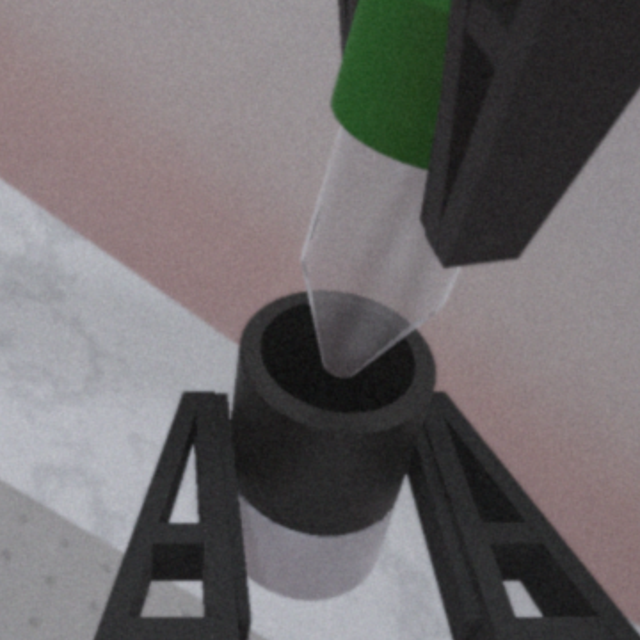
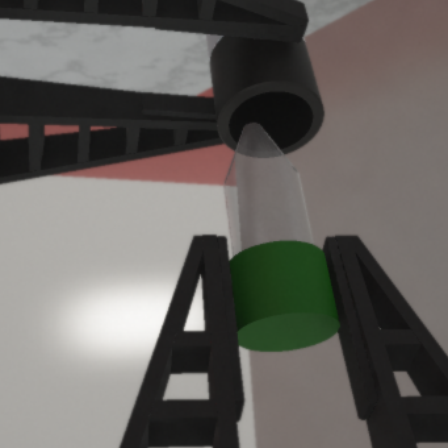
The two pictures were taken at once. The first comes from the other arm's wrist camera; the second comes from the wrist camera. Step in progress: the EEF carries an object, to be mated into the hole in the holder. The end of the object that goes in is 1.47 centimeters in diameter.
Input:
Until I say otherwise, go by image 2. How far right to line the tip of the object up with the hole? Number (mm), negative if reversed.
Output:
4
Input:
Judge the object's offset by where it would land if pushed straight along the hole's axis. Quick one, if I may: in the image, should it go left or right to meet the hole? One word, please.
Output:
right
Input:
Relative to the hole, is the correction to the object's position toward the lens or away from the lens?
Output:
Away from the lens
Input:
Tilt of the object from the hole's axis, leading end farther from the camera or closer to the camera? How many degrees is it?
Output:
closer, 7°
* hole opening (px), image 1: [336, 353]
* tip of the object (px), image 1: [339, 365]
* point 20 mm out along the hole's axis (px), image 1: [366, 216]
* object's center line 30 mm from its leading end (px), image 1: [427, 126]
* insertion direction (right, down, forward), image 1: [0.00, 0.75, 0.66]
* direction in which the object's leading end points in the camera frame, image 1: [-0.11, 0.77, 0.62]
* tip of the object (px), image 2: [252, 128]
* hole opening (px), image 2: [270, 122]
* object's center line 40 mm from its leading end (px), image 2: [283, 315]
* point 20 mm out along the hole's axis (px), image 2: [285, 197]
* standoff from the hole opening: 3 mm
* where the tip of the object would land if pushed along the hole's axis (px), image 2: [250, 118]
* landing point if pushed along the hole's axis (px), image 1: [335, 383]
